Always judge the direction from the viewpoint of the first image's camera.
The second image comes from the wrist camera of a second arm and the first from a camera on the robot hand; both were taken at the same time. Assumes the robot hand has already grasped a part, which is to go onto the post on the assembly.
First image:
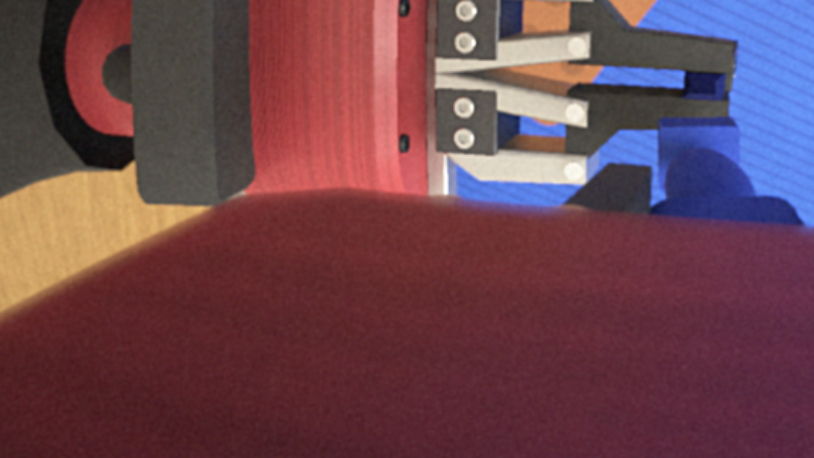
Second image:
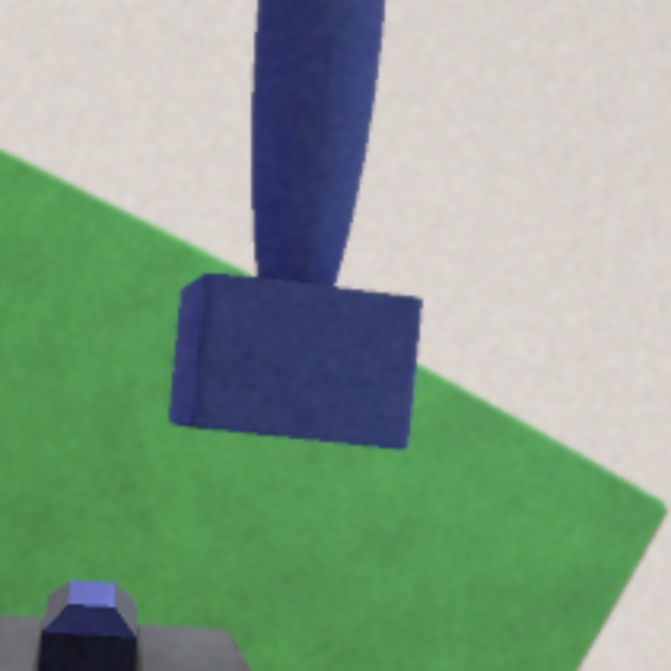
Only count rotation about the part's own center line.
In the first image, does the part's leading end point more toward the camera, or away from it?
away

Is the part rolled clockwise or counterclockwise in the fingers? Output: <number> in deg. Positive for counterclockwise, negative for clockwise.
3
